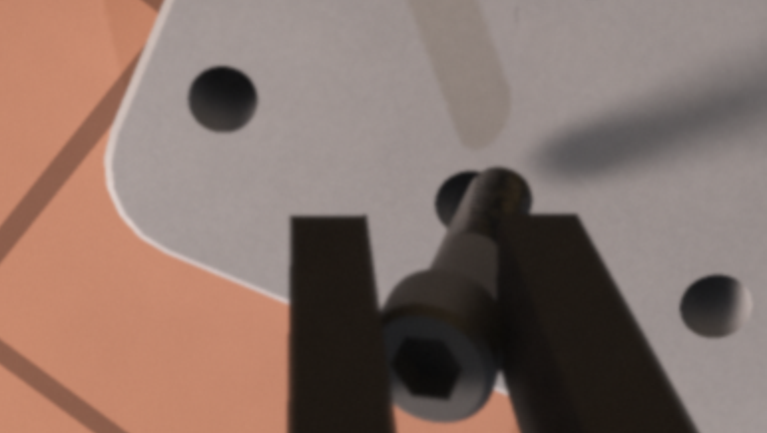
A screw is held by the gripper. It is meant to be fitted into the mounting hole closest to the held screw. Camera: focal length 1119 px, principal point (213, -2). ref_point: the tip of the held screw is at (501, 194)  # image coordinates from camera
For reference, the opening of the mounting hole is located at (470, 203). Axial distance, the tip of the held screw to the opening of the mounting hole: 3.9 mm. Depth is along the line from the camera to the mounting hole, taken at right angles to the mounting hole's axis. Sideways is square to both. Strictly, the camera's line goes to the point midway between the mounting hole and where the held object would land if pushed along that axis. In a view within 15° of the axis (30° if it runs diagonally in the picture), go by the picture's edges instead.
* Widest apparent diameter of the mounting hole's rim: 71 px
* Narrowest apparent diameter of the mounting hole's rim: 65 px
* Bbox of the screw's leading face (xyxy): [470, 166, 533, 223]
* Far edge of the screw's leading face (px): (511, 222)
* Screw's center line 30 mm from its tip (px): (429, 362)
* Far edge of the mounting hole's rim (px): (482, 233)
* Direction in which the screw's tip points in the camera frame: [0.40, -0.24, 0.89]
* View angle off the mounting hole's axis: 24°
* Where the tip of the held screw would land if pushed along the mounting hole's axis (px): (494, 179)
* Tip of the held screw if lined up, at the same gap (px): (476, 219)
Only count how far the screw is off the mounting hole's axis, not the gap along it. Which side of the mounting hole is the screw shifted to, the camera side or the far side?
The camera side, 1.5 mm.
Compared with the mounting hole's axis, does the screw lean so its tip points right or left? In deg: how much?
Right, 18°
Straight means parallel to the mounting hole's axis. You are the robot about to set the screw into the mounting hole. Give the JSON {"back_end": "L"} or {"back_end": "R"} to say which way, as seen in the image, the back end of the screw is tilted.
{"back_end": "L"}
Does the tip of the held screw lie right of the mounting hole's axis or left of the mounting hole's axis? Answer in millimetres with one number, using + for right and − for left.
+3.1
